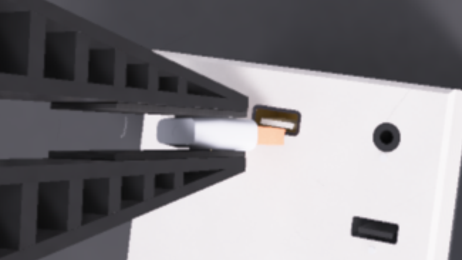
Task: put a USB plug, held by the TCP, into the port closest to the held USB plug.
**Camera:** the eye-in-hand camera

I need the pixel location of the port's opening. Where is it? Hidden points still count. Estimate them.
(275, 120)
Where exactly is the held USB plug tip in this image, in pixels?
(266, 136)
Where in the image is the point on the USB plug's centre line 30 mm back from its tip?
(176, 131)
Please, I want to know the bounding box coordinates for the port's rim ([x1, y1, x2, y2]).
[254, 108, 298, 132]
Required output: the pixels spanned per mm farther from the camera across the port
3.4
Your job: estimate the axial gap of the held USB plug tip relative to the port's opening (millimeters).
2.2 mm
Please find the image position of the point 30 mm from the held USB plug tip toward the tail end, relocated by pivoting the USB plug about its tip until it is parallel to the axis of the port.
(193, 141)
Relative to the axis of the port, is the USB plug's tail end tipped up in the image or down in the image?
Up
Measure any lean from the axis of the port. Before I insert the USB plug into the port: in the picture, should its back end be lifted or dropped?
Dropped
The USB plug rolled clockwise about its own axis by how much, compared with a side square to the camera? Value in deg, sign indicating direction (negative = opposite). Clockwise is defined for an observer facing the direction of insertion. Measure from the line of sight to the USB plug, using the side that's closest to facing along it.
-2
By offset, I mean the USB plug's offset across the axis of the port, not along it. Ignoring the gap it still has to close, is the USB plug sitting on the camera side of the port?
No
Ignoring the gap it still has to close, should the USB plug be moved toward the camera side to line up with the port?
Yes
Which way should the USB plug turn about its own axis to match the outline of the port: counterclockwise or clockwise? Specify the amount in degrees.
Clockwise, 7 deg
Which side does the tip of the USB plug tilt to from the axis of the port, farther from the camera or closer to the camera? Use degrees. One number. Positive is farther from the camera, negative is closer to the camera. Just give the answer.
-9
